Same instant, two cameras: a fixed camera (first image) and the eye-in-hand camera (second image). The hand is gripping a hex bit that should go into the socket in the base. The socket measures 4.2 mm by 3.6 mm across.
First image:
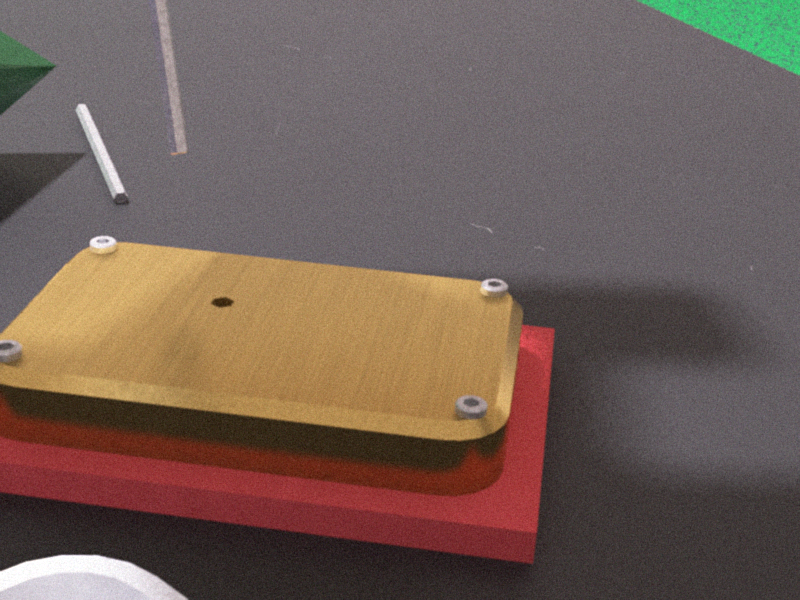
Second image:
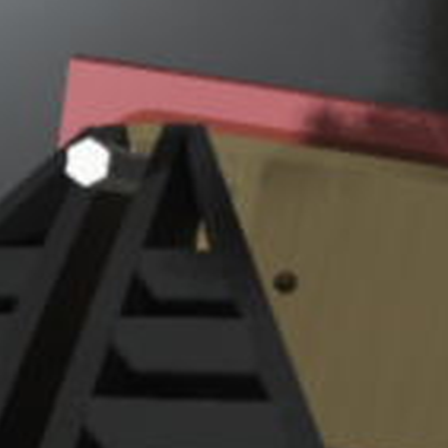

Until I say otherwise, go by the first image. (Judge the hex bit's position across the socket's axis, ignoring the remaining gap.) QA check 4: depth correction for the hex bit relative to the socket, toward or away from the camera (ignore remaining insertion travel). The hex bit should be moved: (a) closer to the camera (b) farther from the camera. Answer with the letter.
a
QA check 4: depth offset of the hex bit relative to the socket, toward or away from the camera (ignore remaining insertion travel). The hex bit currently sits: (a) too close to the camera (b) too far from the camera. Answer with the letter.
b
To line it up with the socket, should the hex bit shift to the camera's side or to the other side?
the camera's side
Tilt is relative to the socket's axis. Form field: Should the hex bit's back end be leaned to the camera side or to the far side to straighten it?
The back end should be leaned 20° to the camera side.
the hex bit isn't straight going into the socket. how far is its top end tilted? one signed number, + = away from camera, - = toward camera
+20°
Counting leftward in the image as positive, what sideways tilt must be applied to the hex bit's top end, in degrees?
-7°
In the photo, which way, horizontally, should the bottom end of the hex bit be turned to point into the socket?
Left
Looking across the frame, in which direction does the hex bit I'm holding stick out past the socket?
To the left.
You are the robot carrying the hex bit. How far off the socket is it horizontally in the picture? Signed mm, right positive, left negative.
-6.6 mm
